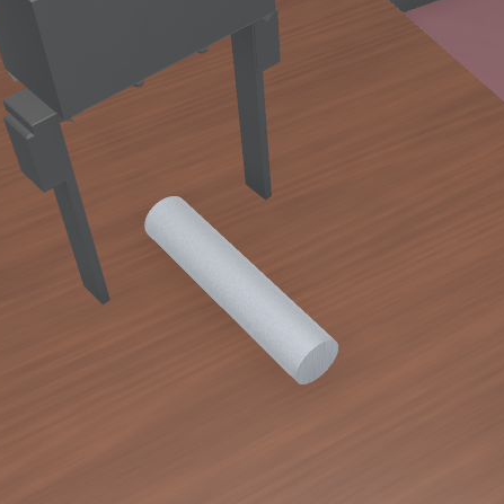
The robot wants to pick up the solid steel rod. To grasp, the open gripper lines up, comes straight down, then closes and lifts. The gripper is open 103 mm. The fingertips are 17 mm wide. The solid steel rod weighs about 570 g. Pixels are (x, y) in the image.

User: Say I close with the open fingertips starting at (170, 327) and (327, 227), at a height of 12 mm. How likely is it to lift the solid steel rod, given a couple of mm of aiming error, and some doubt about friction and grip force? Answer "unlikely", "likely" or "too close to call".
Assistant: likely
